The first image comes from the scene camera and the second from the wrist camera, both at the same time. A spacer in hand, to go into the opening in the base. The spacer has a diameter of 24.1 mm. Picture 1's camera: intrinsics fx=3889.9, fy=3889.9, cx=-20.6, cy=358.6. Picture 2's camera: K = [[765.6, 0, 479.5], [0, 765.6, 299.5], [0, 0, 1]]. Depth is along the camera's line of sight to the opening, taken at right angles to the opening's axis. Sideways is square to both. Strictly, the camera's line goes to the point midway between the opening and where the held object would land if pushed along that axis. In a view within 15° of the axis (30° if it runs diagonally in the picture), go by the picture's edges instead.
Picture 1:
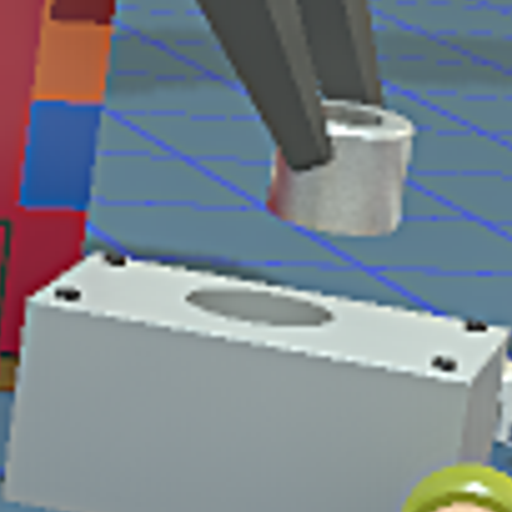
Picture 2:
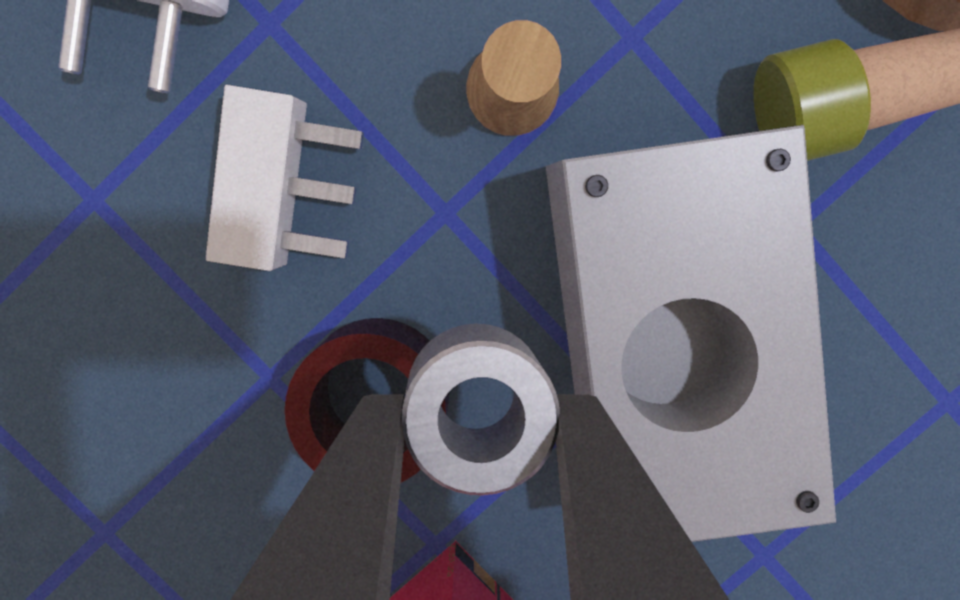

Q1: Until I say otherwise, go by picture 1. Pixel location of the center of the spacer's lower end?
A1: [331, 215]
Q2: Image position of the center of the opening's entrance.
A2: [259, 307]
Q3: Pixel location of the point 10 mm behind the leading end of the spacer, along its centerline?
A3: [340, 163]
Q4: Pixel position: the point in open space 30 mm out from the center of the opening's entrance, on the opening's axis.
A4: [284, 137]
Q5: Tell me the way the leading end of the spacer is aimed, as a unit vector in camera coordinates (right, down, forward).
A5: [-0.13, 0.95, 0.30]
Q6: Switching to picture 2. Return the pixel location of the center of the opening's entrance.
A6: [689, 365]
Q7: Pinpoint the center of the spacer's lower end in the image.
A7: [475, 391]
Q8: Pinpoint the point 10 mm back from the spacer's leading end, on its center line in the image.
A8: [478, 405]
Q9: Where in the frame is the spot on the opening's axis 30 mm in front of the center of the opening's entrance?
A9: [744, 411]
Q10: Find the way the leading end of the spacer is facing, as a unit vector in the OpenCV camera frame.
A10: [-0.05, -0.11, 0.99]
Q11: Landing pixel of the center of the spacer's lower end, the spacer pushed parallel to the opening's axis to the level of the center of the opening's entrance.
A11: [476, 377]
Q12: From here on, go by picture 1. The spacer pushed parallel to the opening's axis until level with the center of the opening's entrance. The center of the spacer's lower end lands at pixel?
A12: [324, 269]
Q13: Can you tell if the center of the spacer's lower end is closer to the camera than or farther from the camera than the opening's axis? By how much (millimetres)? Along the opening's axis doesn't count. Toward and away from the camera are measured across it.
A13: 38.9 mm farther
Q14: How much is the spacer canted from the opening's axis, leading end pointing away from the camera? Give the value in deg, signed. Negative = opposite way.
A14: 3
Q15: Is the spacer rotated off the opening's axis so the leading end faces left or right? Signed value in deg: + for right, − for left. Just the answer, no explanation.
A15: -1
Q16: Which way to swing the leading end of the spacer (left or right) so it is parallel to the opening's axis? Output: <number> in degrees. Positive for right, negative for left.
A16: 1
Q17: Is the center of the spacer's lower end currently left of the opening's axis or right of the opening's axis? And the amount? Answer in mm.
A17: 10.3 mm right
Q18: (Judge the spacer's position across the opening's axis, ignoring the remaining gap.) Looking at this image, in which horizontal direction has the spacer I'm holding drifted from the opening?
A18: To the right.
